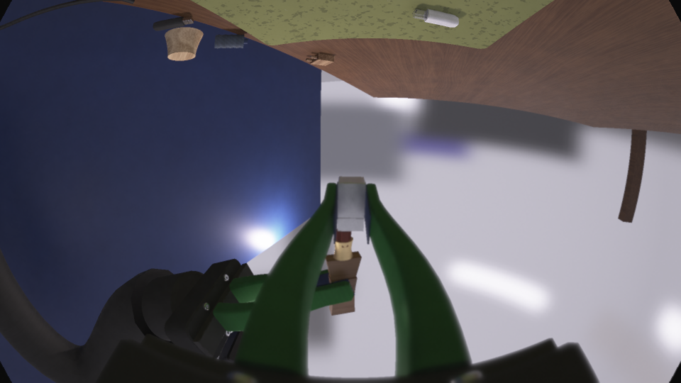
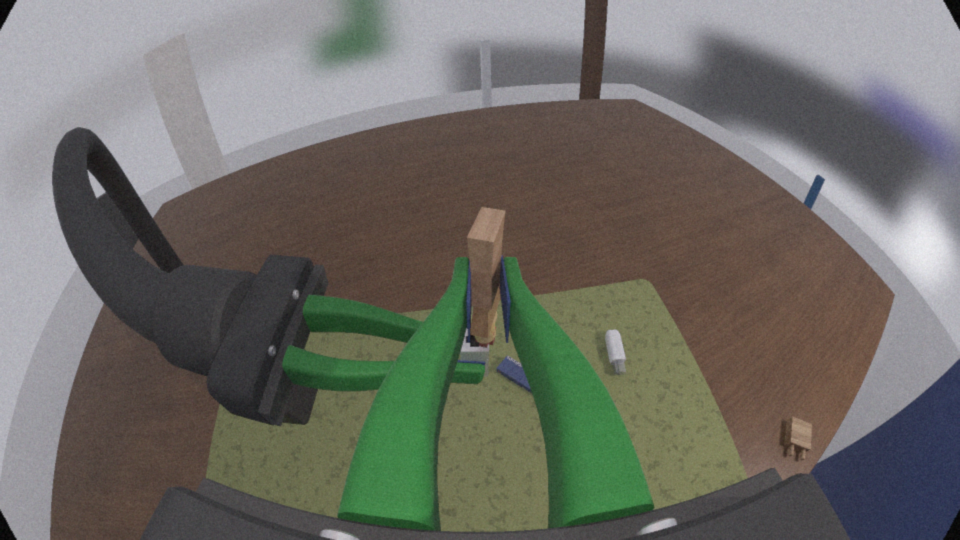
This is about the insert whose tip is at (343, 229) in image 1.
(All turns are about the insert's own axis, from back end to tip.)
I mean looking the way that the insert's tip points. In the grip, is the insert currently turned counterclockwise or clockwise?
clockwise
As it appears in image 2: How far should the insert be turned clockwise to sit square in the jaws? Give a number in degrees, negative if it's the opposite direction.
-15
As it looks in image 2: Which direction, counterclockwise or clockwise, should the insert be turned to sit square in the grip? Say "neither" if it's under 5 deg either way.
counterclockwise
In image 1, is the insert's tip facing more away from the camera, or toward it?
toward
